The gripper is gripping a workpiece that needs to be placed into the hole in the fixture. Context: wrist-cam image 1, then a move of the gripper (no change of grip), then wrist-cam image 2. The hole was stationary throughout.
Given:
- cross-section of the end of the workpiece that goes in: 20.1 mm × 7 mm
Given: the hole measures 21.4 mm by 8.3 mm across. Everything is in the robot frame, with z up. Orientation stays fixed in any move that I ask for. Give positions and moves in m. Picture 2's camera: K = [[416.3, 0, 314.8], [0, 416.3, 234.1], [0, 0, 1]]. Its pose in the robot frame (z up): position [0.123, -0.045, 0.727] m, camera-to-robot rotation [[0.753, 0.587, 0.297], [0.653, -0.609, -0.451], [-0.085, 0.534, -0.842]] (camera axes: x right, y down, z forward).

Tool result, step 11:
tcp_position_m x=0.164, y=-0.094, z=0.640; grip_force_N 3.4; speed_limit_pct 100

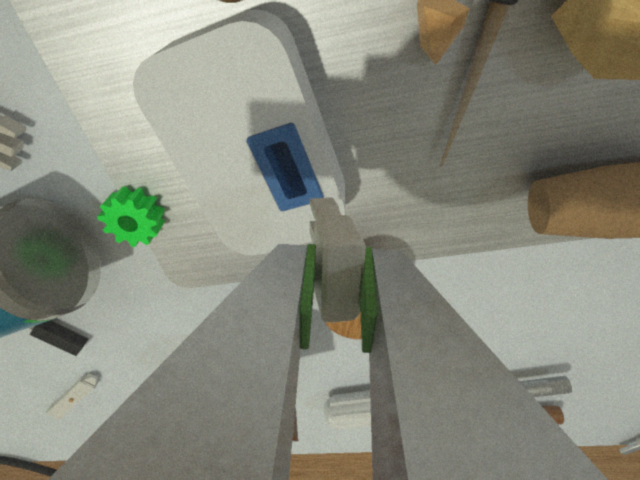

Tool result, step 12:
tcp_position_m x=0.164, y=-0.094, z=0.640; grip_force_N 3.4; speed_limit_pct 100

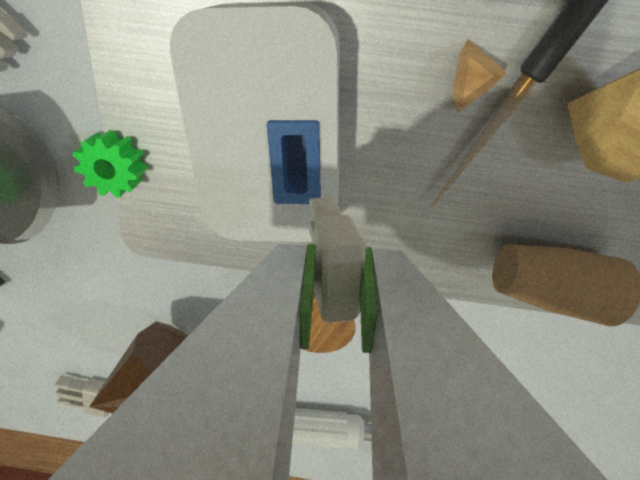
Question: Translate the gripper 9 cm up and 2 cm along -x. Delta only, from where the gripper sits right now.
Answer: x=-0.020, y=0.000, z=0.090
